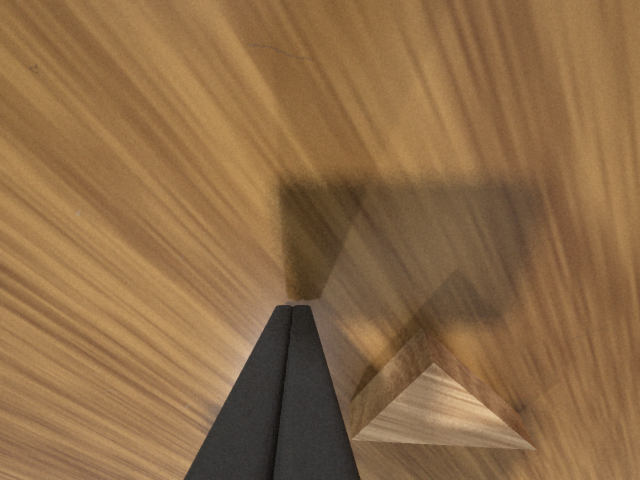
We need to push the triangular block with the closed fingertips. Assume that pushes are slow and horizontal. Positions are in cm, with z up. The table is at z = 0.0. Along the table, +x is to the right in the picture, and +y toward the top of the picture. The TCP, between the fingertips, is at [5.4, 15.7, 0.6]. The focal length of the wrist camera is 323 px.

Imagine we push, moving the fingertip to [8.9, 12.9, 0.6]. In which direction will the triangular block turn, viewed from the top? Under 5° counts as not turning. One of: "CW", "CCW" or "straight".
straight
